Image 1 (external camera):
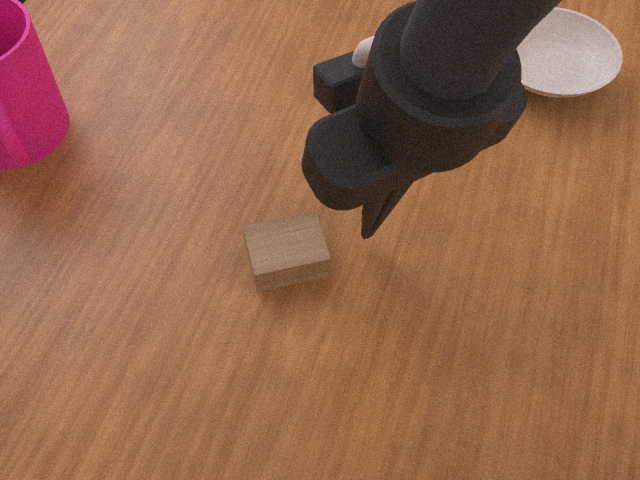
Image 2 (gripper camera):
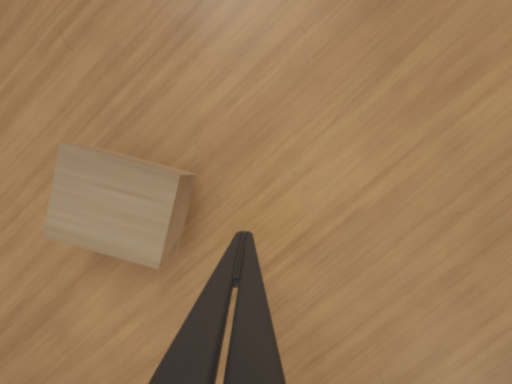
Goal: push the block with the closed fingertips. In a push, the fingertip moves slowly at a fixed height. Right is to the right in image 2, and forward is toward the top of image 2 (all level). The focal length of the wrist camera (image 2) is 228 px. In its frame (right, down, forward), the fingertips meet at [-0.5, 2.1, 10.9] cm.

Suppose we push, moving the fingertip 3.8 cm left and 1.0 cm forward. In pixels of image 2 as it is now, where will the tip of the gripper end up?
[166, 213]

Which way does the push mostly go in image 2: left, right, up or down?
left

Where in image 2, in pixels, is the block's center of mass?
[125, 203]

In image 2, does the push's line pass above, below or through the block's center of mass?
Through it

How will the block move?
It slides along with almost no turn.
